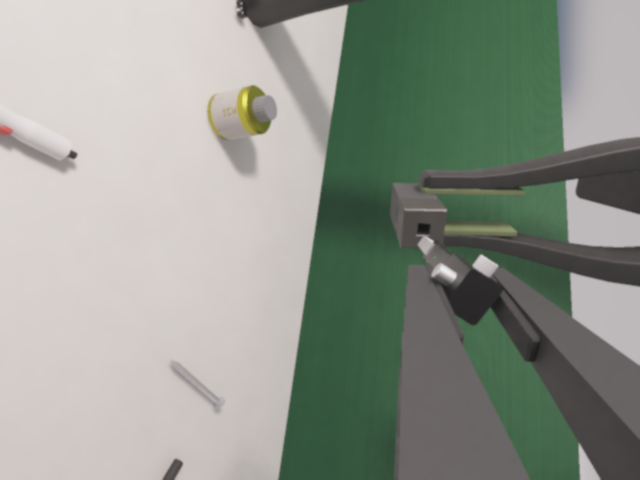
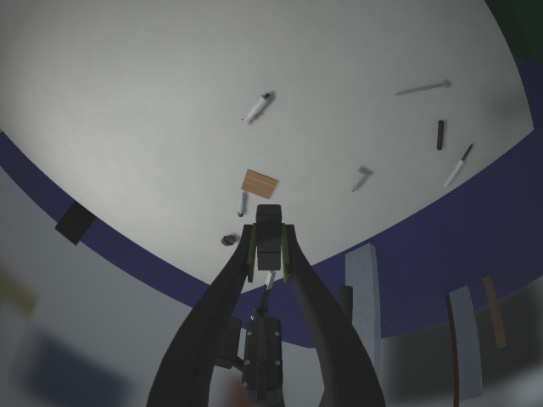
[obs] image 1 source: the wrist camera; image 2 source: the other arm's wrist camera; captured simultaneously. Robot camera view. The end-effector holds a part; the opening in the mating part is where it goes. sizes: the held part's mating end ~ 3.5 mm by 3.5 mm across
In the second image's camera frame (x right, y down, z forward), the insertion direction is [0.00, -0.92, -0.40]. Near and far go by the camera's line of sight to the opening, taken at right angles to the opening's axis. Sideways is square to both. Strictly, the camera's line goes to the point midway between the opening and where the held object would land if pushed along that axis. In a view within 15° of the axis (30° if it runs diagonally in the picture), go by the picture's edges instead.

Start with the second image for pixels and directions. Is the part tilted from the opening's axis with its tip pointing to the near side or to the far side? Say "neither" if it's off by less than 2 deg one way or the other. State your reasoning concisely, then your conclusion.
Tip at (272, 271)
30 mm back along its center line: (264, 300)
If it were straight, that would be at (272, 302)
The difference has a component of 1.4 px to the far side
At about 1.0 px/mm, that's 1.4 / 1.0 = 1.4 mm
Its rear end leans asin(1.4 / 30) = 3° that way, so its tip points to the near side
Final answer: near side
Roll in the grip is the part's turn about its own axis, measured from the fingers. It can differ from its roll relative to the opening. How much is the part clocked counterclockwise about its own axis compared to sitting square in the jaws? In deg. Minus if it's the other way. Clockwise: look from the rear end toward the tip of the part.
-31
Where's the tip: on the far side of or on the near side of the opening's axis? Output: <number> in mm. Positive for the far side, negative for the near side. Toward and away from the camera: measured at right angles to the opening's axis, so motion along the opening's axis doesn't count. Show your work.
The second image: tip at (272, 271), opening at (269, 264)
The first image: tip at (425, 243), opening at (423, 229)
Let g be the gap along the axis, d the offset away from the second image's camera, and s the offset to the right in the second image
s ≈ 2.1 mm
In the second image it looks 5.0 mm out along the axis: 0.78 g - 0.63 d + 0.01 s = 5.0
In the first image it looks -1.3 mm across the axis (right is positive): -0.86 d - 0.51 s = -1.3
Solving: g = 6.6 mm, d = 0.3 mm
Final answer: 0.3
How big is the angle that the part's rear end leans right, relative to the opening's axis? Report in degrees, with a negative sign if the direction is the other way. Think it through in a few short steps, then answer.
Tip at (272, 271)
30 mm back along its center line: (264, 300)
If it were straight, that would be at (272, 302)
The difference has a component of 8.3 px left
At about 1.38 px/mm, that's 8.3 / 1.38 = 6.0 mm
Its rear end leans asin(6.0 / 30) = 12° that way, so its tip points right
Final answer: -12
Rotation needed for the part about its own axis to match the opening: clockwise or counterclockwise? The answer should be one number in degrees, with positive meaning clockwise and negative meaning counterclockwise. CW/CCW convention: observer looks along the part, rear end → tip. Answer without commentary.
-31
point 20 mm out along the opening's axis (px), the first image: (436, 253)
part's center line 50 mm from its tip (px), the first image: (465, 288)
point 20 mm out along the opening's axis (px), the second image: (269, 286)
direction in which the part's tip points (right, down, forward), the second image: [0.20, -0.88, -0.43]
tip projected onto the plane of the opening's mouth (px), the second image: (272, 263)
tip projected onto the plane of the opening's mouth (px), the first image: (421, 235)
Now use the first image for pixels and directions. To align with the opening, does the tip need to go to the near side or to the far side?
near side
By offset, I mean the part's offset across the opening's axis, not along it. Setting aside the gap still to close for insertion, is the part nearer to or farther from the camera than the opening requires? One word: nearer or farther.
farther
